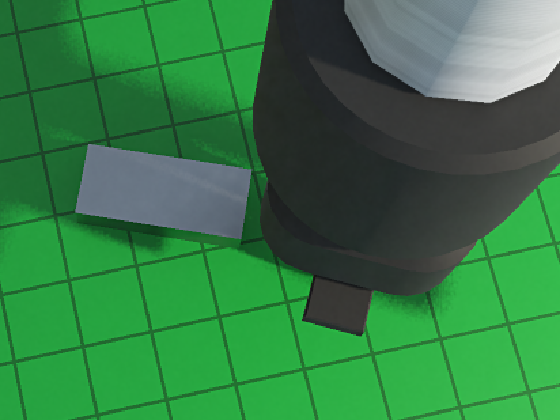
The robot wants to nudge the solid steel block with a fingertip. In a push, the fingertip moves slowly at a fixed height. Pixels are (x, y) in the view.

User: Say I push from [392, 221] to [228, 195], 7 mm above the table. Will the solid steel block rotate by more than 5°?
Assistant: No
